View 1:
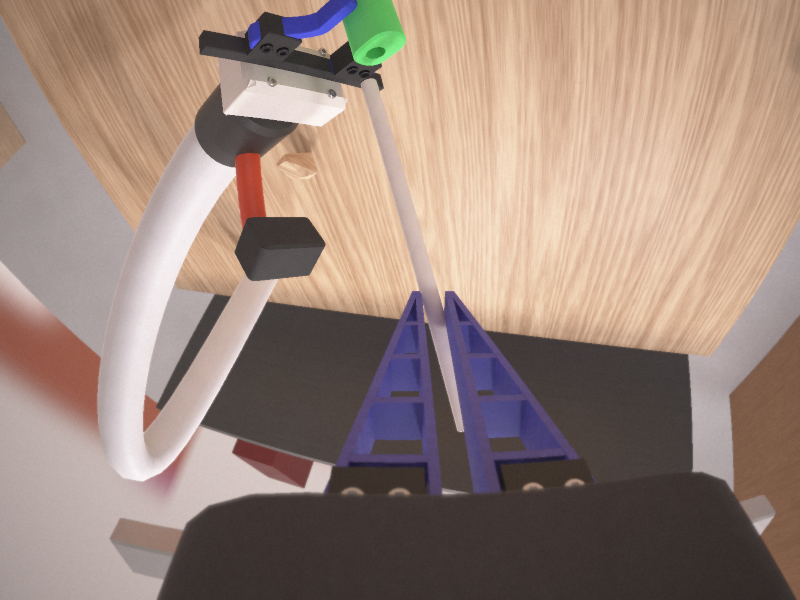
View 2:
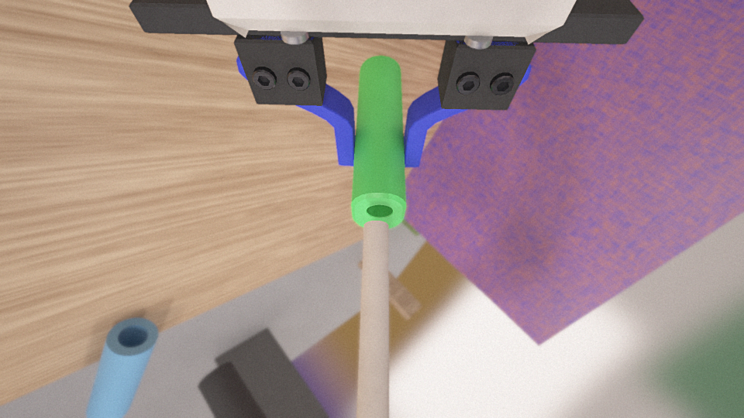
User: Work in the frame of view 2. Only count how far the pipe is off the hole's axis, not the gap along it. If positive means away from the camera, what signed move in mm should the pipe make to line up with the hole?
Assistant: +8.5 mm
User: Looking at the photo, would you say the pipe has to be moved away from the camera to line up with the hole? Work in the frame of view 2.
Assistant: Yes
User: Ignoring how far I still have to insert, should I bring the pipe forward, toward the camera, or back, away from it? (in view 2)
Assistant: I should bring it back.
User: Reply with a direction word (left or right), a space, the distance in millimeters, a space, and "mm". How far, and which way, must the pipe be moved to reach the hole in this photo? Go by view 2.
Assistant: right 0.9 mm
